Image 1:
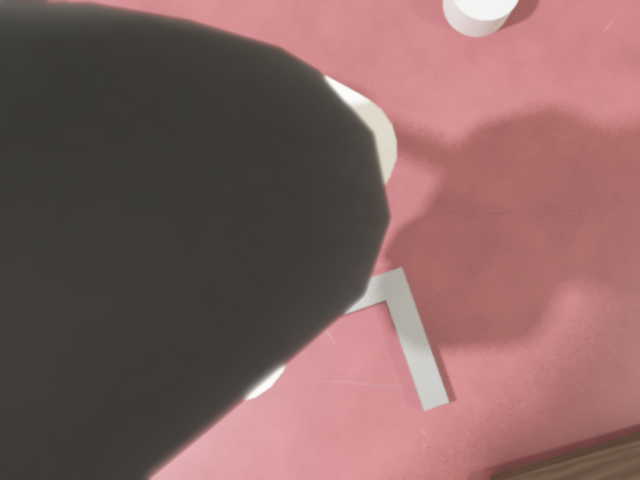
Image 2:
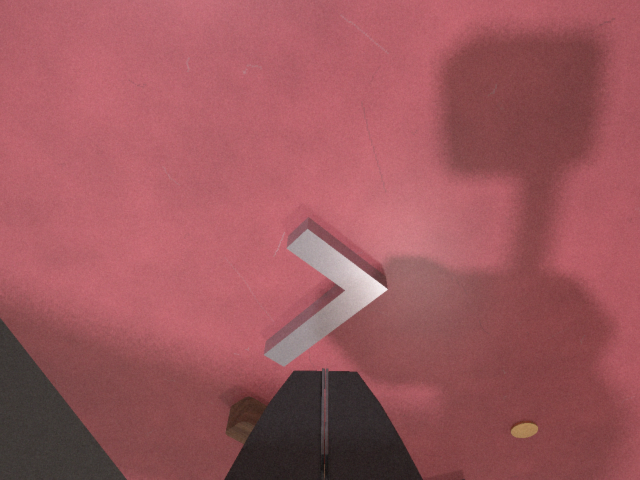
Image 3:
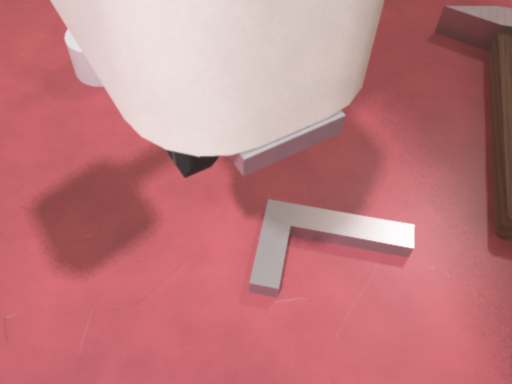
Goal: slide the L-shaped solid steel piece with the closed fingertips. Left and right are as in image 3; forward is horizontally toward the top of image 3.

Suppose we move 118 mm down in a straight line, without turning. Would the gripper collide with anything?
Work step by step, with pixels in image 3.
Path of the gripper's tip: (188, 159) to (204, 304)
Height above the table: 111 mm to -7 mm
After 112 mm, a finger hits the table at (194, 302).
Answer: Yes.
